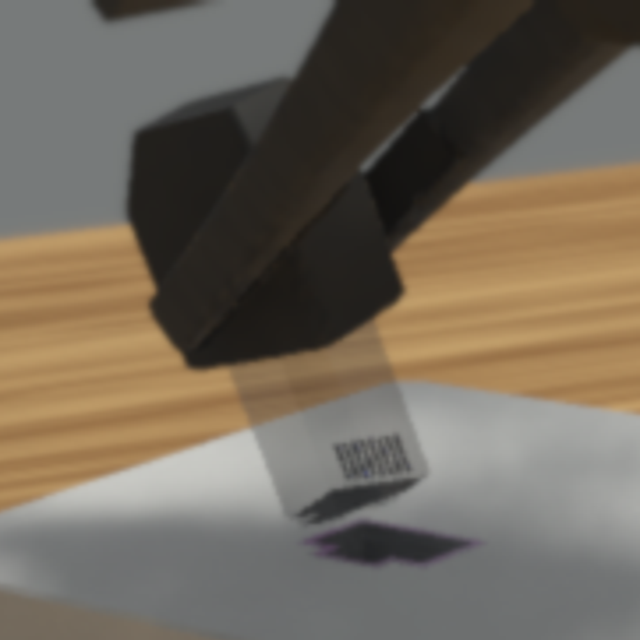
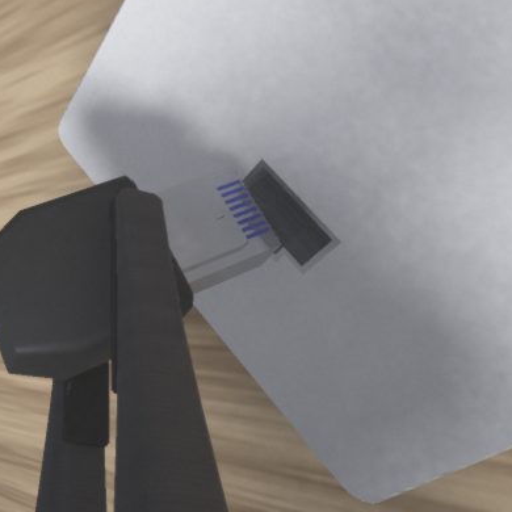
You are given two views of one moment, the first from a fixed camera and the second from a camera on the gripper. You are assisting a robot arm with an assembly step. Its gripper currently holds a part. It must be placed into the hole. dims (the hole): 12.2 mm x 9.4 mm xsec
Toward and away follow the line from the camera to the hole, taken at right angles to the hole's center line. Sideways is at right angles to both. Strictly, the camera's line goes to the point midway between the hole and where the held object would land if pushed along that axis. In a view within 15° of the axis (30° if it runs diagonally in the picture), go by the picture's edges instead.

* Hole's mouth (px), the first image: x=392, y=542
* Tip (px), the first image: x=358, y=497
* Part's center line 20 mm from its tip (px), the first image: x=276, y=280
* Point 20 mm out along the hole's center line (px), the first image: x=384, y=313
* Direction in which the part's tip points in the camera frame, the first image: [0.35, 0.87, 0.33]
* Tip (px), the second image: x=248, y=214
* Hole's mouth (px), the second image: x=282, y=216
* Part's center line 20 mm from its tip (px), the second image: x=114, y=266
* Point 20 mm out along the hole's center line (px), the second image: x=189, y=291
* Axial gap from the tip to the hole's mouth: 3.8 mm
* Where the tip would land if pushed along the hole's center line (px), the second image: x=264, y=202
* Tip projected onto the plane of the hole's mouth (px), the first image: x=360, y=539
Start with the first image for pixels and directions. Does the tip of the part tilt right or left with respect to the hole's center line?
Right
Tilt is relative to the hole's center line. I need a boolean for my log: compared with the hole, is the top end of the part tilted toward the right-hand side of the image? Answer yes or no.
no
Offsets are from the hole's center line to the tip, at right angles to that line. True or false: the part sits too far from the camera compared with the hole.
True
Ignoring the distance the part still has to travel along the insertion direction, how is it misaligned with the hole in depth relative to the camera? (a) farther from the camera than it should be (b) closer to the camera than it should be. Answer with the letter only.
a
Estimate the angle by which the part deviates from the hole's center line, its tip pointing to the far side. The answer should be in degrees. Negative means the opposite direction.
-1
